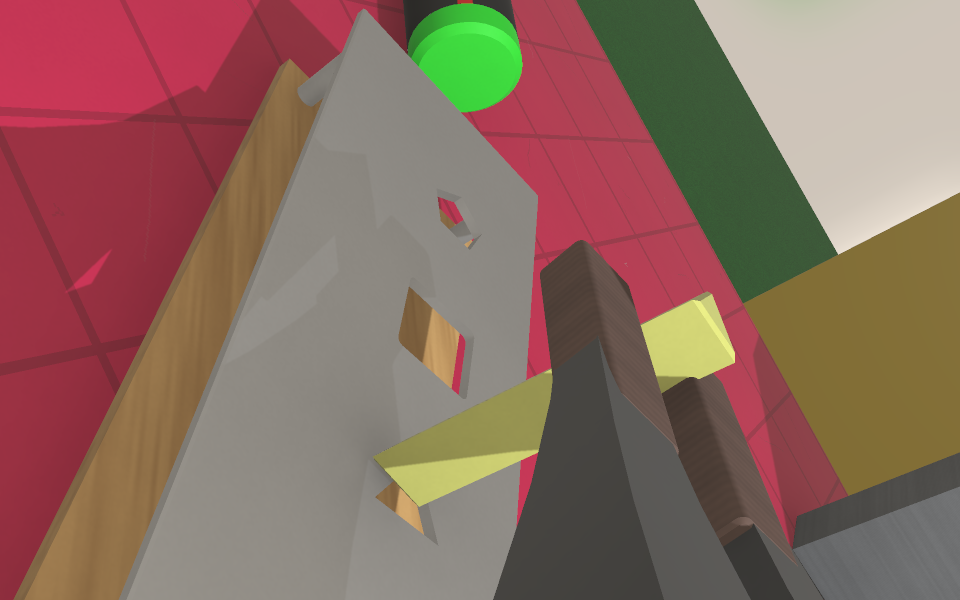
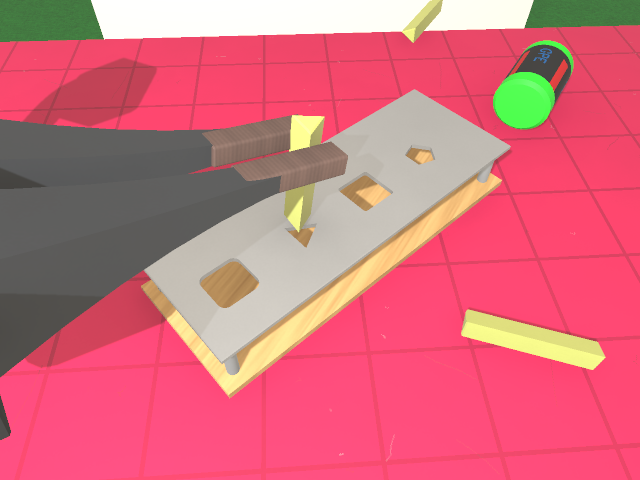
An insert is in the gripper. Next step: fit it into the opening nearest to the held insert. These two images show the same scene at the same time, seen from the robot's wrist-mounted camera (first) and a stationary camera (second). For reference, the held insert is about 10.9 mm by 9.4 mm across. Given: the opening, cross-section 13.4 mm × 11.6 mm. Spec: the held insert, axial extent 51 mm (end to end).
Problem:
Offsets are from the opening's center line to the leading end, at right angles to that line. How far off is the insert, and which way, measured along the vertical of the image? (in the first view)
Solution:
5.0 mm toward the top
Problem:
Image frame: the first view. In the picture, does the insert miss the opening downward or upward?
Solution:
It misses upward in the picture.
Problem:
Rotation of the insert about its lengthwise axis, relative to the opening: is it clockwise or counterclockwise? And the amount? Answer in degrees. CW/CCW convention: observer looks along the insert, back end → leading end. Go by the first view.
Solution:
clockwise, 7°
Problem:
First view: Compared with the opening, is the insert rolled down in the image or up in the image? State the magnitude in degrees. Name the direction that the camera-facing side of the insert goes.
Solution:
up, 7°
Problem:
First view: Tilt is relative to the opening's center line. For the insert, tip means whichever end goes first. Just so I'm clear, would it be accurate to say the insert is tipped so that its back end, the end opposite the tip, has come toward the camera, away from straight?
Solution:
No
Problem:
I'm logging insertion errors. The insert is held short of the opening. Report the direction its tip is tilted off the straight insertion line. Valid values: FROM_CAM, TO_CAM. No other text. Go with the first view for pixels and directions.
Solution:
TO_CAM
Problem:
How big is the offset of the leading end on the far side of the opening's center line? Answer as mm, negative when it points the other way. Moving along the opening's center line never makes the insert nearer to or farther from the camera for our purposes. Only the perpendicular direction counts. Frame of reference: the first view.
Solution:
-1.7
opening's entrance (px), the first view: [410, 500]
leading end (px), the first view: [396, 468]
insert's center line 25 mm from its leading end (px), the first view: [542, 398]
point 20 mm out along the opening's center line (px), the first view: [518, 447]
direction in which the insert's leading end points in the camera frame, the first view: [-0.82, 0.44, 0.38]
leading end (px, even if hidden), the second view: [297, 221]
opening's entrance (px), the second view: [302, 233]
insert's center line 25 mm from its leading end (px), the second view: [302, 177]
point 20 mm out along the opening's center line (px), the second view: [301, 198]
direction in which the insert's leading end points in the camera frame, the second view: [-0.11, 0.61, 0.79]
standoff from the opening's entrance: 1.5 mm
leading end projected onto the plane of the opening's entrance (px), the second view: [297, 223]
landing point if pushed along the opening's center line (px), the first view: [389, 472]
